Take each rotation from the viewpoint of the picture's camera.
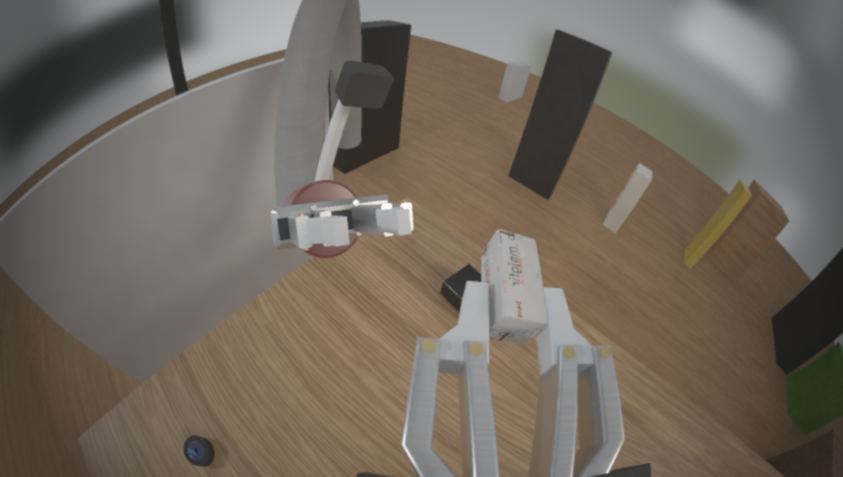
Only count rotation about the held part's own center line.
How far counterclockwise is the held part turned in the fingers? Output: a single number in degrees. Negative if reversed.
-14
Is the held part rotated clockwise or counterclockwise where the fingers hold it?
clockwise
